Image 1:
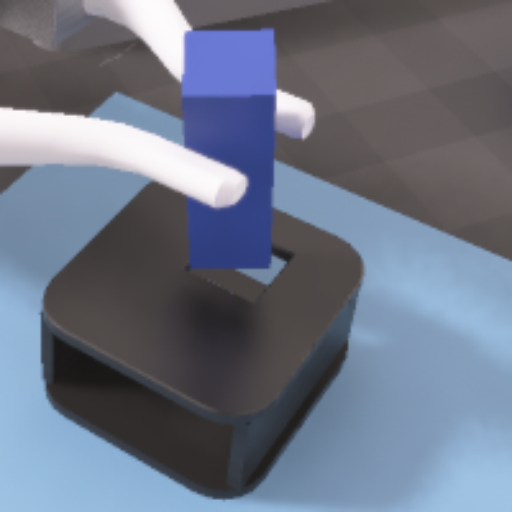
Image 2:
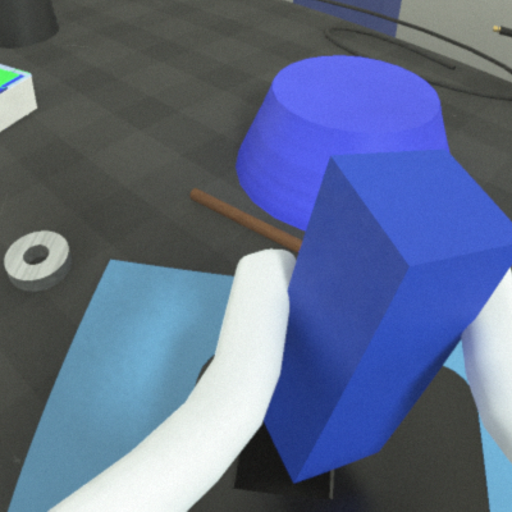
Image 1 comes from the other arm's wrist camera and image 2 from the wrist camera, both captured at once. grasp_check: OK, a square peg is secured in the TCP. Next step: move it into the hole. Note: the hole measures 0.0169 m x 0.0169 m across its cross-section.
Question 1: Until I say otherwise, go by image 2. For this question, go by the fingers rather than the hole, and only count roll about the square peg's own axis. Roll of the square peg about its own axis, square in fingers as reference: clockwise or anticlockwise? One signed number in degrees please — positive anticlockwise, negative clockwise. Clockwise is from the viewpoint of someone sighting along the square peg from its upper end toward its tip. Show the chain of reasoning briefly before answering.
Across its tip, its midline runs from (296, 388) to (337, 467)
Square in the fingers, that would run from (319, 388) to (312, 469)
So it's rolled about 30° anticlockwise
Answer: 30
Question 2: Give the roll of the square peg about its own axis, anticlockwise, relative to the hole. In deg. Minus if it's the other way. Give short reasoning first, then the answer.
Across its tip, its midline runs from (296, 388) to (337, 467)
Matched to the hole, that would run from (319, 388) to (312, 469)
So it's rolled about 30° anticlockwise
Answer: 30
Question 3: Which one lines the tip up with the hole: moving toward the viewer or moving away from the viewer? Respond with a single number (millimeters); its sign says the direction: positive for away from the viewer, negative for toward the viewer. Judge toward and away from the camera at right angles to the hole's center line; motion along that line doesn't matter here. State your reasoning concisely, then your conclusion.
Image 2: tip at (316, 427), hole at (285, 450)
Image 1: tip at (230, 236), hole at (238, 260)
Let g be the gap along the axis, d the offset away from image 2's camera, and s the offset to the right in image 2
s ≈ 5.0 mm
In image 2 it looks 4.1 mm out along the axis: 0.43 g + 0.9 d - 0.05 s = 4.1
In image 1 it looks 4.6 mm out along the axis: 0.71 g - 0.28 d - 0.65 s = 4.6
Solving: g = 10.9 mm, d = -0.4 mm
Answer: 0.4
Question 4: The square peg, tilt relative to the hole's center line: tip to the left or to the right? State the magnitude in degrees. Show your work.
Tip at (316, 427)
50 mm back along its center line: (430, 199)
If it were straight, that would be at (346, 183)
The difference has a component of 86.0 px to the right
At about 9.79 px/mm, that's 86.0 / 9.79 = 8.8 mm
Its upper end leans asin(8.8 / 50) = 10° that way, so its tip points to the left
Answer: 10 degrees left
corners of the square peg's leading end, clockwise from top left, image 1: (191, 206), (268, 206), (270, 269), (190, 268)
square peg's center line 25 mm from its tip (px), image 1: (229, 156)
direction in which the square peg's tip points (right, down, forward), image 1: [0.10, 0.65, 0.75]
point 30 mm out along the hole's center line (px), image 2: (288, 357)
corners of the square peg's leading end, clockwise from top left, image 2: (254, 400), (335, 377), (378, 451), (293, 483)
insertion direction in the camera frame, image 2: [-0.14, 0.78, 0.61]
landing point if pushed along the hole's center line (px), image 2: (313, 454)
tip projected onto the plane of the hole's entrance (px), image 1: (225, 274)
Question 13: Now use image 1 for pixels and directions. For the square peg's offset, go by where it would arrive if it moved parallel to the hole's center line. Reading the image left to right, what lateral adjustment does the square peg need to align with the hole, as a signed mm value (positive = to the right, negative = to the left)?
+2.3 mm
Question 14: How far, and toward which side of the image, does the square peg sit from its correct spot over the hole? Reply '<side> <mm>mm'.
left 2.3mm
